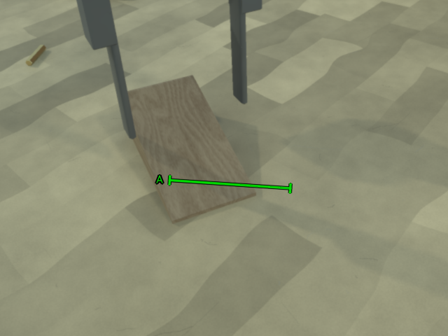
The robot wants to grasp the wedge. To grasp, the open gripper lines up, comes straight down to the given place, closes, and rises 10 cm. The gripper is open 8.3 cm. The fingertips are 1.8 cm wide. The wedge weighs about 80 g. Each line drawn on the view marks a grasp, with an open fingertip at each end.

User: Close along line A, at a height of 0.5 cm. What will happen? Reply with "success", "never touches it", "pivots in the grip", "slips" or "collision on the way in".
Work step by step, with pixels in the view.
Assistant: Open fingertips: [169, 180] and [290, 188]
Way in: a finger hits the wedge at [166, 162].
Answer: collision on the way in
